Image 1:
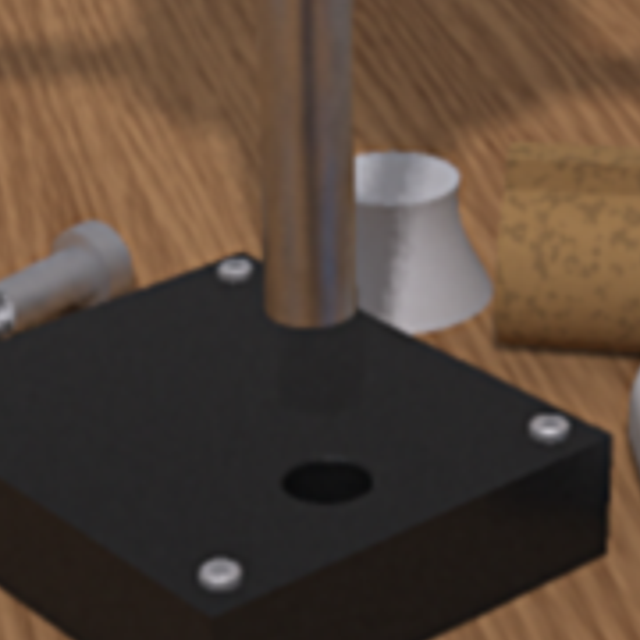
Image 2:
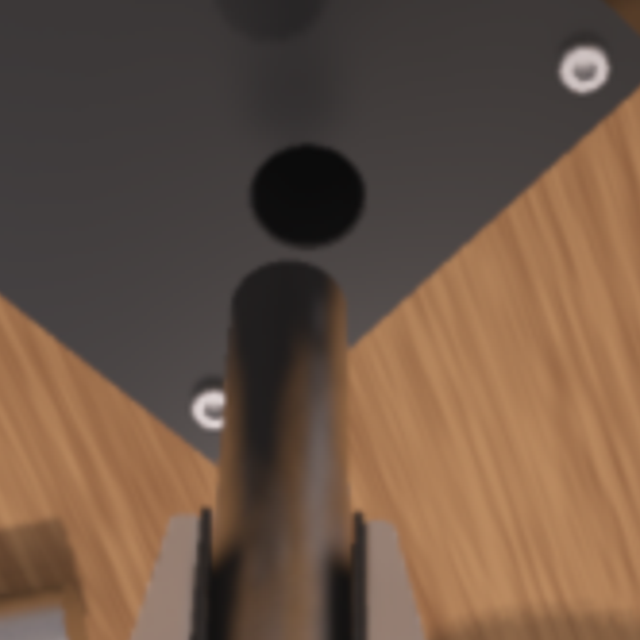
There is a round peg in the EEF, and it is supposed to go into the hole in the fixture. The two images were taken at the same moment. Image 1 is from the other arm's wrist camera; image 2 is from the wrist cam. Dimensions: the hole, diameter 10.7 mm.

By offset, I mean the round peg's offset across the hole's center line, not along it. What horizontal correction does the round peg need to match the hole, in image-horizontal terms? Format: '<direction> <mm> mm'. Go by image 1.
right 1.5 mm
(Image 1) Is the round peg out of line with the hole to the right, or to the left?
left
